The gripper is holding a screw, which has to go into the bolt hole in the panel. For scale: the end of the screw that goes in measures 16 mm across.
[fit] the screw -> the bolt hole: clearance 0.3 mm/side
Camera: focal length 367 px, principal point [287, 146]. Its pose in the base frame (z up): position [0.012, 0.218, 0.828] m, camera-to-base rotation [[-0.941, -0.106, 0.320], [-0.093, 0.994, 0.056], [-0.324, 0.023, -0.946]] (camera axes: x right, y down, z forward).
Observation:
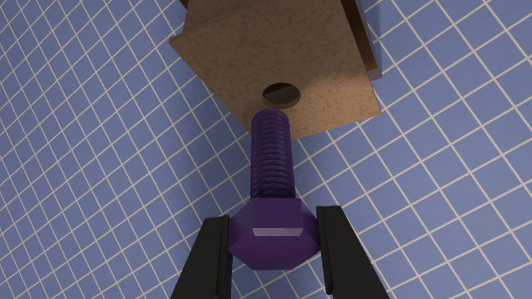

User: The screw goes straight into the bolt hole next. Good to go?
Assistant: Not yet. Swing the screw's tail end 8° away from the camera, pivoting on its tip. Shift the screw 5 mm right and 1 mm toward the camera. Then guide it straight in.
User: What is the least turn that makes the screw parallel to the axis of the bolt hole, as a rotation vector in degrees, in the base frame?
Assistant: [-7, 0, -4]
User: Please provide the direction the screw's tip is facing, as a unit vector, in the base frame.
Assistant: [0.35, -0.68, -0.64]
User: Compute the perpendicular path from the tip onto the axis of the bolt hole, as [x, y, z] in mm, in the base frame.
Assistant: [-4.6, -1.0, -1.1]
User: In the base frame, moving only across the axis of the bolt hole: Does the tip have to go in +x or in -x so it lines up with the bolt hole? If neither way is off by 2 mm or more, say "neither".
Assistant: -x
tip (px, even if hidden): [270, 122]
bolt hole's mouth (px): [281, 96]
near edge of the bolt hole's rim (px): [281, 82]
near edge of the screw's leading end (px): [269, 108]
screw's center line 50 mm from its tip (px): [274, 230]
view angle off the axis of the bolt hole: 47°
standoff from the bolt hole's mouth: 13 mm
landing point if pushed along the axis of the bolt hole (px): [270, 97]
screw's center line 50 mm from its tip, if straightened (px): [271, 239]
